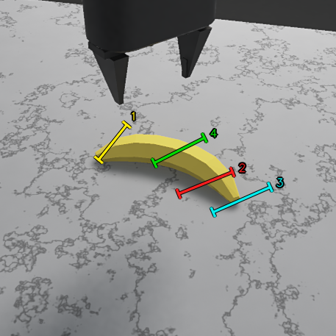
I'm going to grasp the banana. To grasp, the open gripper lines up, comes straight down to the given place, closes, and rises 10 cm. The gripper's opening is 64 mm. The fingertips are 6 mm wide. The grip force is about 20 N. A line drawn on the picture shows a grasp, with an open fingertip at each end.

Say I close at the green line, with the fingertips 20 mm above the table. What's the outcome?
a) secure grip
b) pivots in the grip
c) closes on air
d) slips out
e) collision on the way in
d
